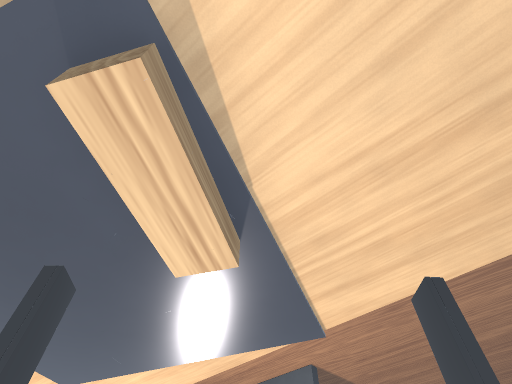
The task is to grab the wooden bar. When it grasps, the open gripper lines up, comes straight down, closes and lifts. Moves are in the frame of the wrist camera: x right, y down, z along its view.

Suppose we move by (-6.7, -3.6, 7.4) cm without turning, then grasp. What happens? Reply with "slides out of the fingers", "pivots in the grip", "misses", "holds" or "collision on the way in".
holds

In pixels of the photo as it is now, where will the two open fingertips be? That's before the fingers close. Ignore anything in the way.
(23, 173) and (226, 181)

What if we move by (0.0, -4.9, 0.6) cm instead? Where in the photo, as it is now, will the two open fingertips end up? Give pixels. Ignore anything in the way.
(81, 124) and (407, 137)

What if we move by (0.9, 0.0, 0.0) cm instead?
(100, 277) and (446, 287)

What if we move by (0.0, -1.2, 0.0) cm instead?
(71, 240) and (416, 251)

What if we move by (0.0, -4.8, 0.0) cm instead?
(71, 122) and (416, 136)

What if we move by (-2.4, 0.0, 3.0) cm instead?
(53, 258) and (322, 266)

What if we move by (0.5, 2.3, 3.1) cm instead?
(127, 314) and (392, 322)
